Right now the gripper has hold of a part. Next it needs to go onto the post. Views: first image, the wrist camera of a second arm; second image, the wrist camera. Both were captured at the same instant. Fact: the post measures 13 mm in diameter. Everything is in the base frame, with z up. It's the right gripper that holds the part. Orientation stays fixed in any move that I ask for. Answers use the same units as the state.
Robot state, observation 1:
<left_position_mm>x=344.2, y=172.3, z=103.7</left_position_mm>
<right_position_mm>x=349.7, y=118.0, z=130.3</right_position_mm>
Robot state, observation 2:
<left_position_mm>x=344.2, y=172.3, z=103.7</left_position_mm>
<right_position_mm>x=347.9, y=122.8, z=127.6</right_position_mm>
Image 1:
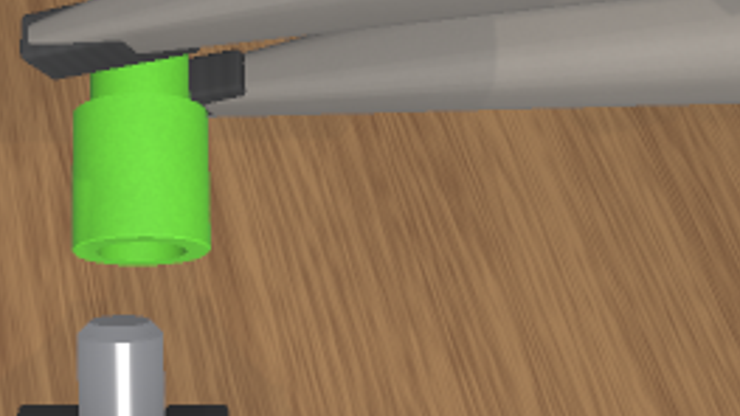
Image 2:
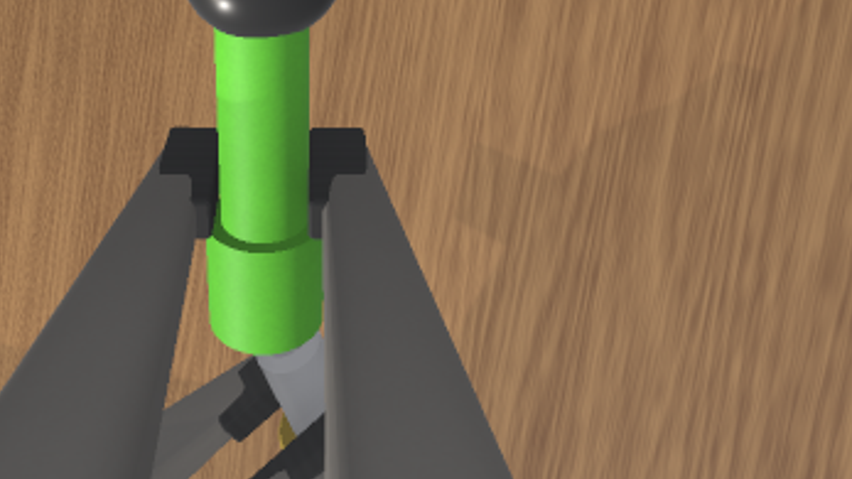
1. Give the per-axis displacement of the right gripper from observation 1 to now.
x=-1.8, y=4.8, z=-2.7
